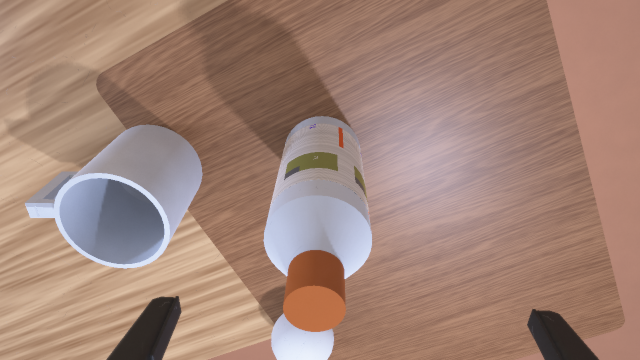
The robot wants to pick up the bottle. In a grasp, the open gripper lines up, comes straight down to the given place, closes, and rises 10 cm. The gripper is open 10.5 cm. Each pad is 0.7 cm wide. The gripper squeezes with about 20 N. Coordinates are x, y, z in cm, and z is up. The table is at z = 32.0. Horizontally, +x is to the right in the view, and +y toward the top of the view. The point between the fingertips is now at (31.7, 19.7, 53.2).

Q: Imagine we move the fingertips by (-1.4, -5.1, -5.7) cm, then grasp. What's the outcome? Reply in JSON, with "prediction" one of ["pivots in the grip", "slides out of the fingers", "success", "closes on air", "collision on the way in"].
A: {"prediction": "success"}

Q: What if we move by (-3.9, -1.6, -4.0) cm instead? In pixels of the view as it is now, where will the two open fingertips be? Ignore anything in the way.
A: (119, 259) and (381, 268)

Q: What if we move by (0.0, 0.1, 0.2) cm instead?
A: (177, 307) and (533, 320)
